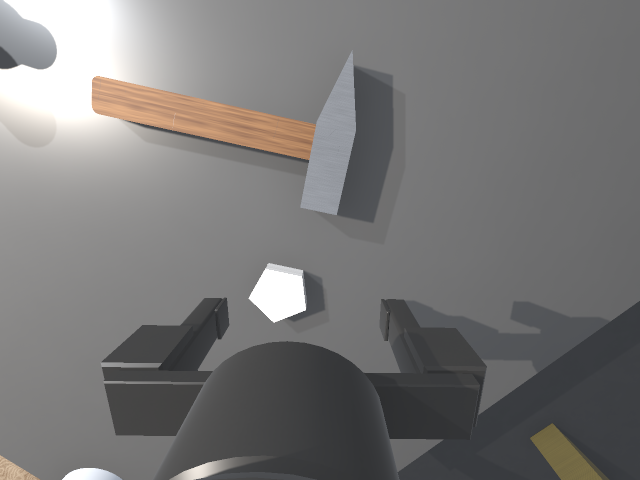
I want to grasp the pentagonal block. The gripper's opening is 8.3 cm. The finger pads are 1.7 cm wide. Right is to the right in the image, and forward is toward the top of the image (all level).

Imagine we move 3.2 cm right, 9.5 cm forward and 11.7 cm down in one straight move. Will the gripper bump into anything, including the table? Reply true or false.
true

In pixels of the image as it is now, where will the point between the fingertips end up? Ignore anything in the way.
(348, 144)

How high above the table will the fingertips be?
-0.3 cm

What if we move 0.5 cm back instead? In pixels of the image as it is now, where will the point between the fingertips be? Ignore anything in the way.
(304, 319)

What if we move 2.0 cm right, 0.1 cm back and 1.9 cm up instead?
(342, 334)
